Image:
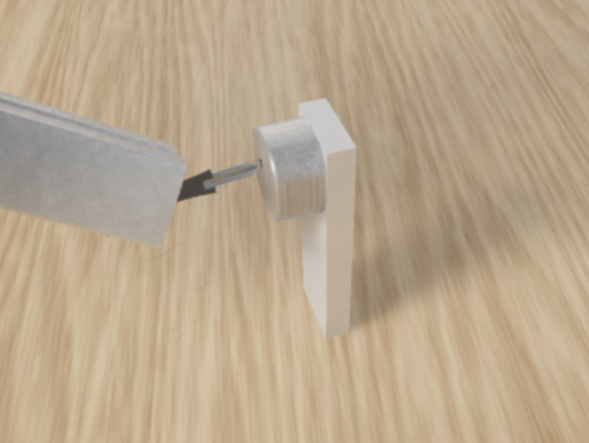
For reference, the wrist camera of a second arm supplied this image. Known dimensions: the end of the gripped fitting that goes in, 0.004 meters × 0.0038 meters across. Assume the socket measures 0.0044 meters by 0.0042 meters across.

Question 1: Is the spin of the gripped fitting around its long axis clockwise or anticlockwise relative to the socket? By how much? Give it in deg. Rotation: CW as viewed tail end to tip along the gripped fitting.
Hard to tell from this view: probably between 19.0° clockwise and 25.0° anticlockwise. I'd look again from closer, or from another side.
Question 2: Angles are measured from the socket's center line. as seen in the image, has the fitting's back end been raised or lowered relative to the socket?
it's been lowered.
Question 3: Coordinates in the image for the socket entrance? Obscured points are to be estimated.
[260, 162]
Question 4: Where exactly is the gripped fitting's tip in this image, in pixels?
[257, 167]
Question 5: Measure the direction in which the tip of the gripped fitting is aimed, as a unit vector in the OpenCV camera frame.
[0.93, -0.32, 0.17]
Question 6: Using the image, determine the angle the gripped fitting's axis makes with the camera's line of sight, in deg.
79.6°
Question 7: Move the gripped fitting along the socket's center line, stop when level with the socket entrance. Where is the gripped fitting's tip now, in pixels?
[262, 166]
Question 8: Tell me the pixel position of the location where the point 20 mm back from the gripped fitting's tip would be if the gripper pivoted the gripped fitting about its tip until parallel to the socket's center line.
[187, 182]
